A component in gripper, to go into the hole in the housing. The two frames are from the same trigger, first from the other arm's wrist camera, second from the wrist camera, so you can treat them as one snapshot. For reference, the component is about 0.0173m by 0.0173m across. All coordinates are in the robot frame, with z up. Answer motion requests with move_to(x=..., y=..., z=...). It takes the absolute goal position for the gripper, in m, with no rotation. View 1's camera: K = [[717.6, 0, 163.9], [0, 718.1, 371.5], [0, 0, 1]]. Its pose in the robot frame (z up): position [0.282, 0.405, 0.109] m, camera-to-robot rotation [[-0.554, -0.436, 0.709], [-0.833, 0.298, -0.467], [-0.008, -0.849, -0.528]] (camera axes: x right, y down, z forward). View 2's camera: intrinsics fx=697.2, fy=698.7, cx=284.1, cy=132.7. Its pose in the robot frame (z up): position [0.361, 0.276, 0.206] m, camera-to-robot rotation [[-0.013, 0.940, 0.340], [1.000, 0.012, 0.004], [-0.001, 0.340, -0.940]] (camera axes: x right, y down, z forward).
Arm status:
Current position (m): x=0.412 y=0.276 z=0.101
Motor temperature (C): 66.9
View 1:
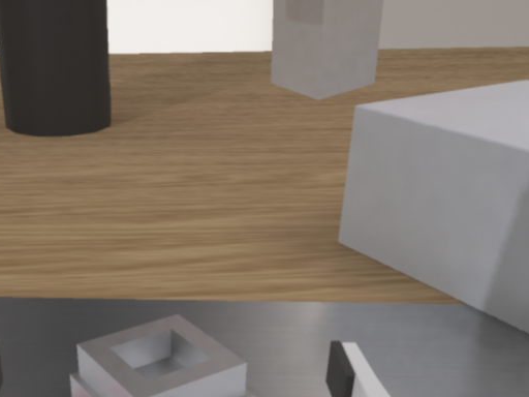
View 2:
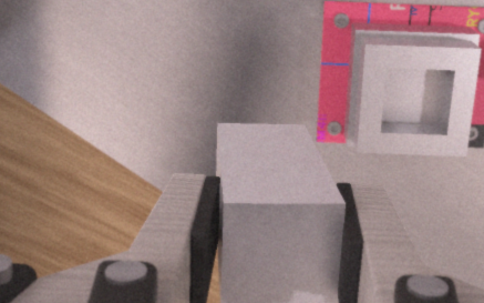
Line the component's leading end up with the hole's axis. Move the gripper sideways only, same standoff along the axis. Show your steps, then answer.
Now at x=0.412 y=0.276 z=0.101
Move by x=0.006 y=0.044 z=0.000
x: 0.412 + 0.006 = 0.418
y: 0.276 + 0.044 = 0.320
z: 0.101 + 0.000 = 0.101
=> move_to(x=0.418, y=0.320, z=0.101)
